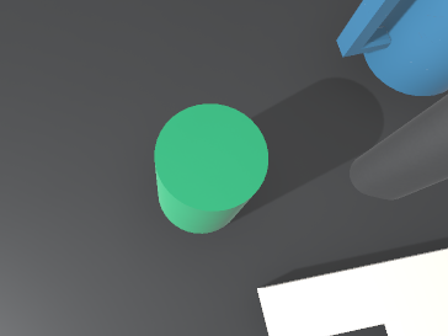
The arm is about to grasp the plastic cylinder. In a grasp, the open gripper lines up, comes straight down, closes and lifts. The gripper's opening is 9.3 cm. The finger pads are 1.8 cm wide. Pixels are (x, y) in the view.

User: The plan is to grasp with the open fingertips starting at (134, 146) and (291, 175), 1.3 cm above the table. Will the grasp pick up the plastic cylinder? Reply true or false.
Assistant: true
